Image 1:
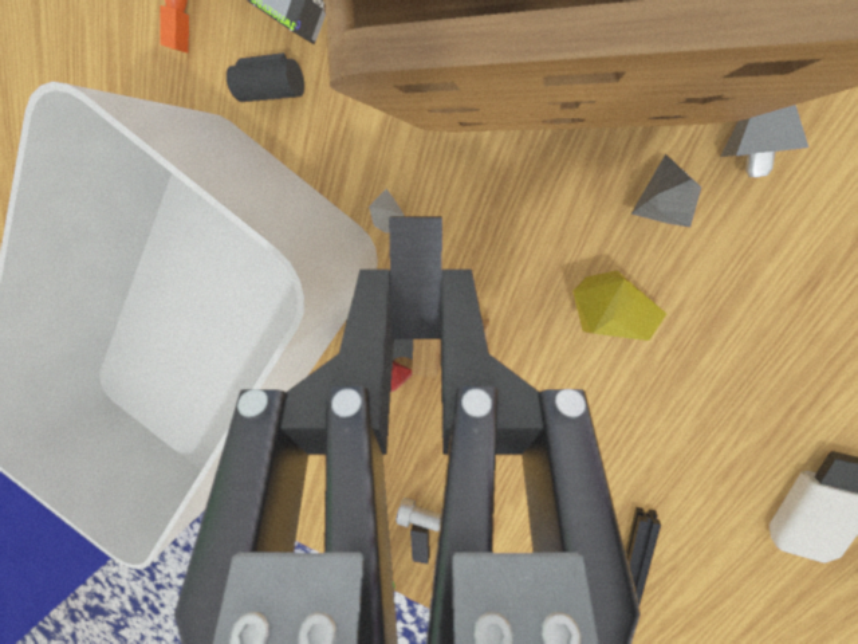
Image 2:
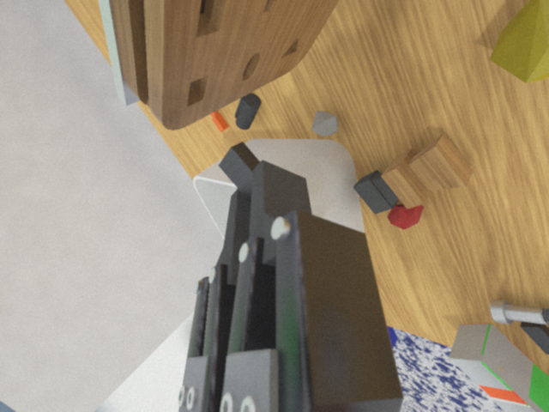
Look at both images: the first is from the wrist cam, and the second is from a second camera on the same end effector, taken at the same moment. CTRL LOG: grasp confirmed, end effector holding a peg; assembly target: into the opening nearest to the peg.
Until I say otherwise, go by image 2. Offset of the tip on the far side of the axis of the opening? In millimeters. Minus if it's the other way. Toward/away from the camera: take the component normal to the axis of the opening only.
-3
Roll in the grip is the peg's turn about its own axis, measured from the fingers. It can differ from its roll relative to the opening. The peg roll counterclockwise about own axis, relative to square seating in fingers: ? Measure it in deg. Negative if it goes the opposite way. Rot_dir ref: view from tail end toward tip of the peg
0
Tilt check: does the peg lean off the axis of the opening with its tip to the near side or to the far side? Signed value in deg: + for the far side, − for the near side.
1
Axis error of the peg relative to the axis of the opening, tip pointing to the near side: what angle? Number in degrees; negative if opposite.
-1
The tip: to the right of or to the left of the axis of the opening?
Left
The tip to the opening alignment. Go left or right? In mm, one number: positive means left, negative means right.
-6
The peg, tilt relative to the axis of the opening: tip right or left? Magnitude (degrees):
1° right
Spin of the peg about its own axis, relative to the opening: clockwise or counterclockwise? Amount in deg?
14° clockwise
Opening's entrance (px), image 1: (427, 88)
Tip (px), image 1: (416, 216)
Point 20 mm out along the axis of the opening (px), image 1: (427, 192)
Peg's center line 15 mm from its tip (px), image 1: (416, 287)
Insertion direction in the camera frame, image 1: [0.00, -0.94, -0.34]
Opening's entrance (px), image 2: (197, 91)
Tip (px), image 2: (230, 153)
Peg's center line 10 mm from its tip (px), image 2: (249, 175)
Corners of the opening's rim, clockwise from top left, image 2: (190, 82), (208, 75), (203, 99), (186, 107)
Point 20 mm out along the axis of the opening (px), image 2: (235, 134)
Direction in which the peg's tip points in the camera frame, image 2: [-0.65, -0.76, -0.01]
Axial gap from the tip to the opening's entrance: 25 mm
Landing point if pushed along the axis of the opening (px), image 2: (182, 100)
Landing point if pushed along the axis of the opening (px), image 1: (414, 81)
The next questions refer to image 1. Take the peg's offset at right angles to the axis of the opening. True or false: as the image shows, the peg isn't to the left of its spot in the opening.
False
